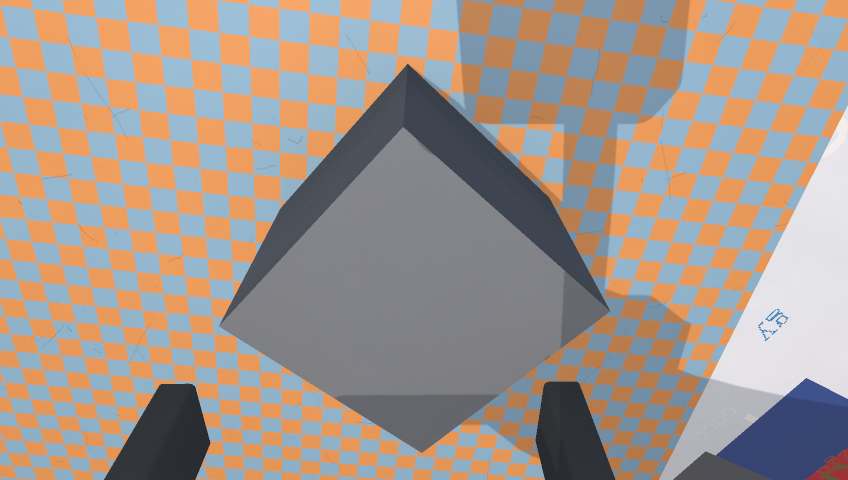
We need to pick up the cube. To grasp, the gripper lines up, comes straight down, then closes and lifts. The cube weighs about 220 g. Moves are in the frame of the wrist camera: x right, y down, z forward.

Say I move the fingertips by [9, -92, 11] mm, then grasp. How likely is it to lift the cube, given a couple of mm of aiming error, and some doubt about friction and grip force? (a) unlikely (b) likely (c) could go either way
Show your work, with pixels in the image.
Open fingertips: [260, 22] and [567, 23]
Their height above the table: 19 mm
Way in: clear.
Between the pads: nothing. They close 5 mm to the side of it.
Answer: a

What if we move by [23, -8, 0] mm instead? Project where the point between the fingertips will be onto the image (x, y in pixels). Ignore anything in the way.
[476, 377]

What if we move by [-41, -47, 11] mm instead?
[210, 204]
